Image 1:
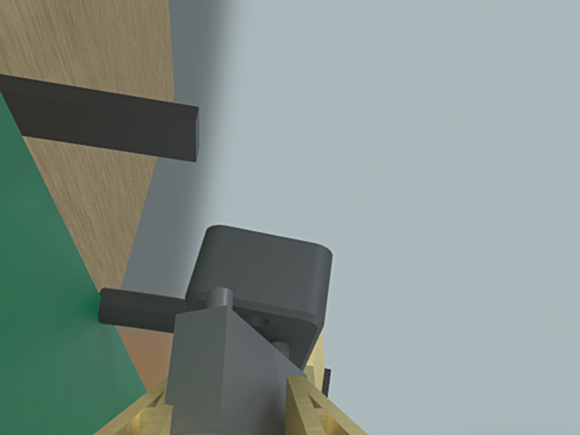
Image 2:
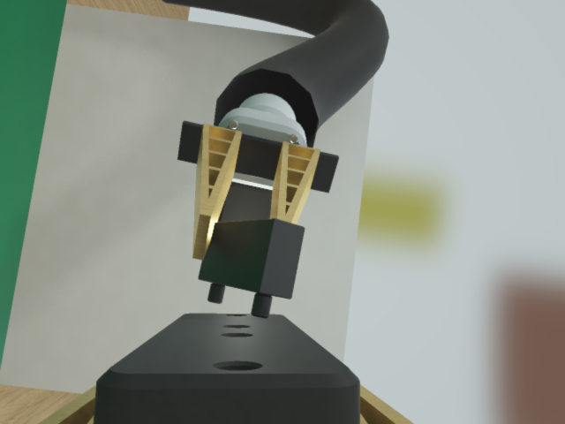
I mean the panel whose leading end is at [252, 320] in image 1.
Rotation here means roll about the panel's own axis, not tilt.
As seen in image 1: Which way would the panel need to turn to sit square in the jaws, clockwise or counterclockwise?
Clockwise

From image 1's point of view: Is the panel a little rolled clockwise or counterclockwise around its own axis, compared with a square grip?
Counterclockwise
